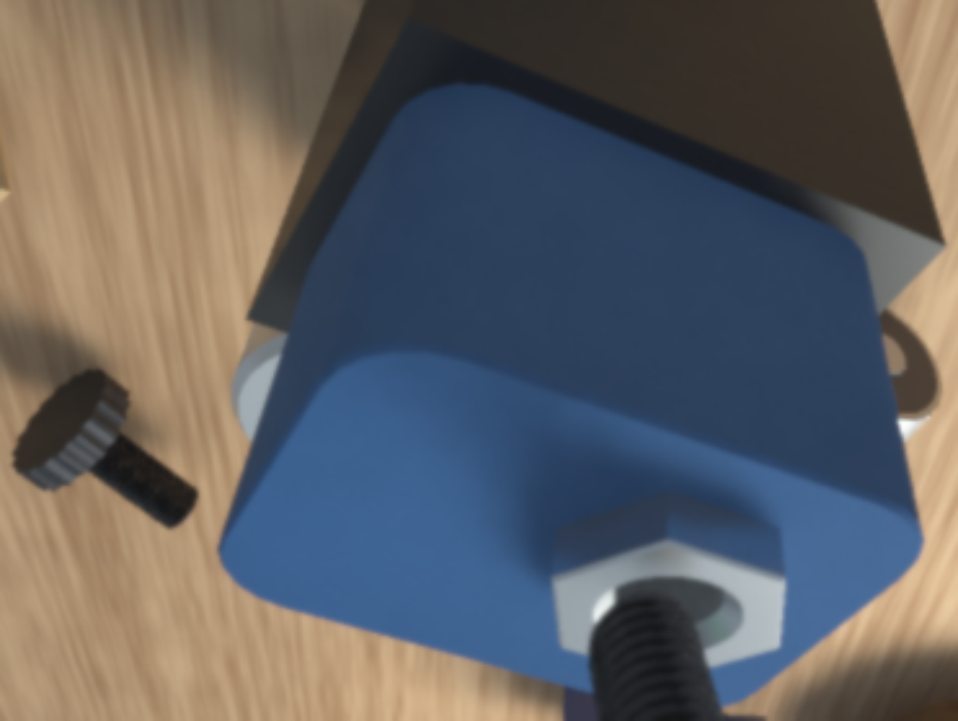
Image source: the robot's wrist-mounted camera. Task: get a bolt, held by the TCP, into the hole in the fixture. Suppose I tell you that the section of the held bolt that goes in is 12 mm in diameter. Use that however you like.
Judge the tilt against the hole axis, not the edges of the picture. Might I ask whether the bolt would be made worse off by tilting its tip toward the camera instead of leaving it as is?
No
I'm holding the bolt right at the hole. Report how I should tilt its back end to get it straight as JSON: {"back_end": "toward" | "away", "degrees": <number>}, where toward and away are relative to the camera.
{"back_end": "away", "degrees": 27}
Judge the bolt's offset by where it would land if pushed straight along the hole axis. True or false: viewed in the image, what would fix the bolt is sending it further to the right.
True
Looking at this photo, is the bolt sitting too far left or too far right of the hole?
It's sitting too far left.
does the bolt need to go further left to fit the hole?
no
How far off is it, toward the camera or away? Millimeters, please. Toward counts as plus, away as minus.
+3.5 mm
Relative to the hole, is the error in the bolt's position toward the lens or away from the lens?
Toward the lens
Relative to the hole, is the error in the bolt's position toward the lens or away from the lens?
Toward the lens
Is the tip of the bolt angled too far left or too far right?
Too far left
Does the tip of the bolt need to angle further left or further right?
Further right
